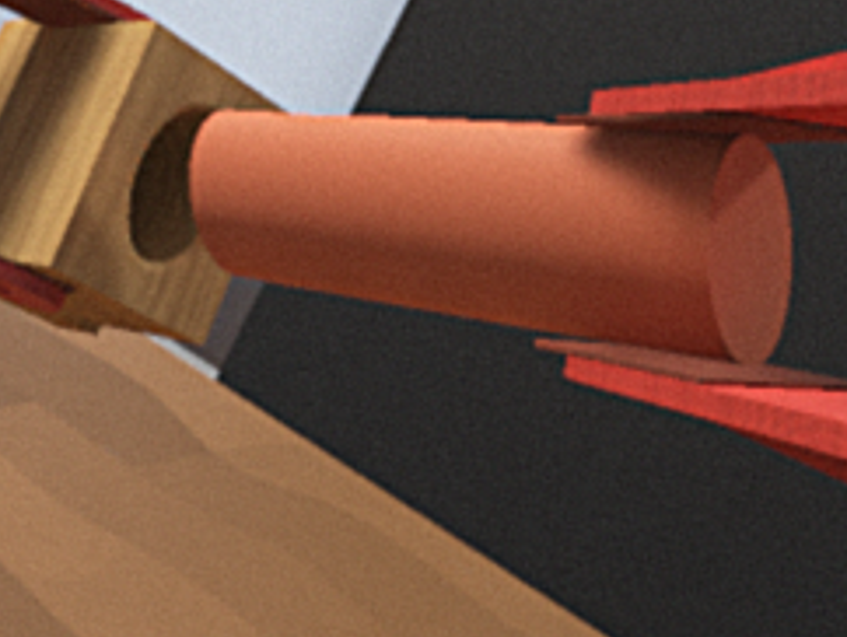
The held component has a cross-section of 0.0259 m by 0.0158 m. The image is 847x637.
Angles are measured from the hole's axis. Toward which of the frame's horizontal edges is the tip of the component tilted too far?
Toward the top edge

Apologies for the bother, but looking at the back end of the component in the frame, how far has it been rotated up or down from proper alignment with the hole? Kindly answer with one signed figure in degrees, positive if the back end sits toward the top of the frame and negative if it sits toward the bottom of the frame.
-1.7°

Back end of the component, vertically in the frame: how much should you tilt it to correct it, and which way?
1.7°, up

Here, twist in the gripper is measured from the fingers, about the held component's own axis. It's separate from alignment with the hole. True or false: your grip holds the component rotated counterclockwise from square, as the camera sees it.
True

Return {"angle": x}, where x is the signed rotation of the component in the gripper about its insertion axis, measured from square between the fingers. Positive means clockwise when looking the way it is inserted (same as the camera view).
{"angle": -18.2}

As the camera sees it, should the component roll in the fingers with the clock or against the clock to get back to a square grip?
with the clock

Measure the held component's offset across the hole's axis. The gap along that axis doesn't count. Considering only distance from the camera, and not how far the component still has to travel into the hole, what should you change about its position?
Move it closer to the camera

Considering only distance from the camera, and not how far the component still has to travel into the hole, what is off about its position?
It is too far from the camera

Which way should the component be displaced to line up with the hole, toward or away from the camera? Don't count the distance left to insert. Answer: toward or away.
toward

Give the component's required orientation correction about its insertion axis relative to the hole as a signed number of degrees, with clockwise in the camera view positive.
39.6°

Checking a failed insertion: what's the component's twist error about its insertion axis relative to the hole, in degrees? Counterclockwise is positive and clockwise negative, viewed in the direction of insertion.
39.6°

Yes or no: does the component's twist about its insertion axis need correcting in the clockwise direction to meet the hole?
Yes
